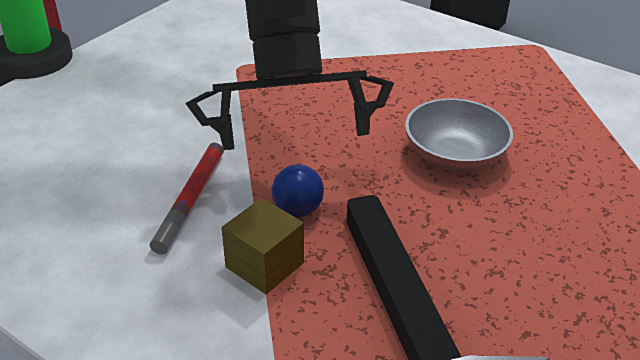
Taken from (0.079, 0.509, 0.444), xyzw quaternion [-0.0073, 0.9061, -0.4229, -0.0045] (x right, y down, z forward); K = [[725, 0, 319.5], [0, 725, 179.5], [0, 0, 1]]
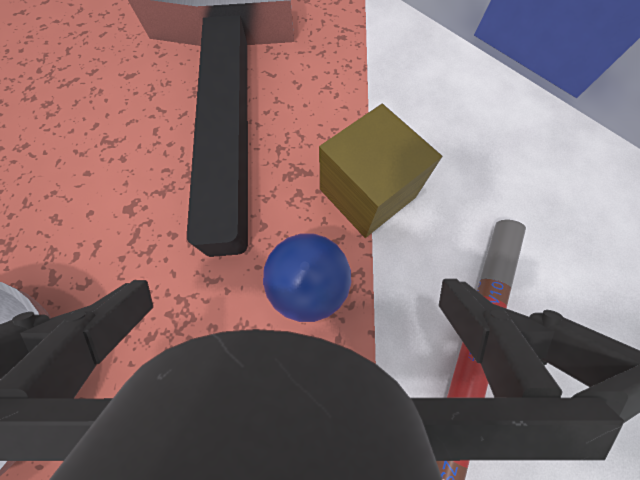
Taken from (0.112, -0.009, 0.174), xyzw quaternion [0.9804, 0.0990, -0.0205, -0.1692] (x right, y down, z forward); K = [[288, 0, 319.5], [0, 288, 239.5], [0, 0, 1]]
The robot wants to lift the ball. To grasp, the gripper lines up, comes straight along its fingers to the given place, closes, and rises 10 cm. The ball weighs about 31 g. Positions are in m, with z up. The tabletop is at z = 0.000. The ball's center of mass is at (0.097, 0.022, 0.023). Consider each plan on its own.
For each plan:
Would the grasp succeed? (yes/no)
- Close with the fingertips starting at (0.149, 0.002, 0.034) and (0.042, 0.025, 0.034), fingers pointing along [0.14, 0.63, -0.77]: no
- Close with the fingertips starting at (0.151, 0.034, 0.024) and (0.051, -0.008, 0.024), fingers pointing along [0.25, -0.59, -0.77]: yes
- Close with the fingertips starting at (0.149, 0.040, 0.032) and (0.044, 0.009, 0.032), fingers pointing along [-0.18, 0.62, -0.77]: yes
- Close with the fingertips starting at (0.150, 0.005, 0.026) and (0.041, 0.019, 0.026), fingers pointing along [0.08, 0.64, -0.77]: yes
